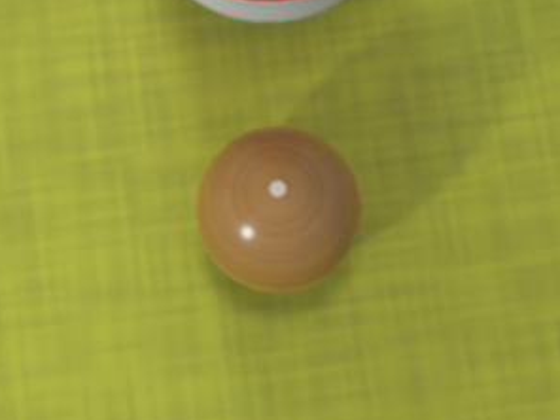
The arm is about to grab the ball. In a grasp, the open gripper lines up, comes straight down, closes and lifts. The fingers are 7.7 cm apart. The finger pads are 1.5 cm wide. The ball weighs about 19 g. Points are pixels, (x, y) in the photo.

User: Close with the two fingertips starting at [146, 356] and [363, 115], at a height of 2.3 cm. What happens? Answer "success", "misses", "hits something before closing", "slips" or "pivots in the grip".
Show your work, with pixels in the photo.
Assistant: Way in: clear.
The fingers overlap it by 1.7 cm from their tips.
Width at the pads: 3.7 cm
Once gripped, the pads press on it about 10° from head-on.
Weight: about 19 g
Center of mass: [278, 209], 0.1 cm horizontally from the middle of where it's gripped
The pads can hold that.
Answer: success
